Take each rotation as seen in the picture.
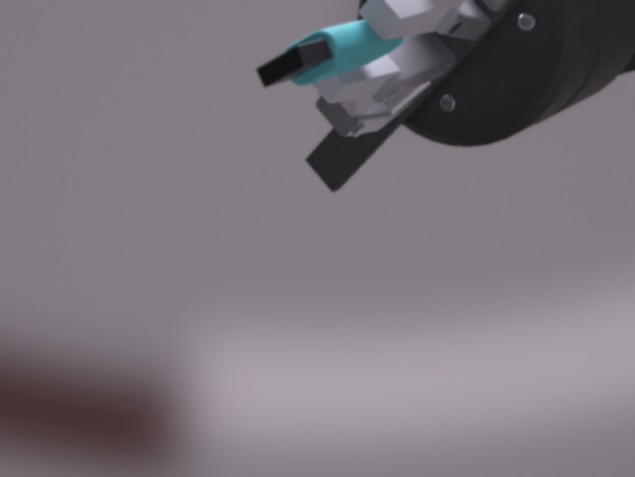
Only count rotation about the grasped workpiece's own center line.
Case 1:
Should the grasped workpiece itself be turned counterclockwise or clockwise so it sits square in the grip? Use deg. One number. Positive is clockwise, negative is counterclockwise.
-20.3

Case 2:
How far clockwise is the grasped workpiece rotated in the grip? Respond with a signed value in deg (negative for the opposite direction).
+20.3

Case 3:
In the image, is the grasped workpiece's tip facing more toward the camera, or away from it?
toward
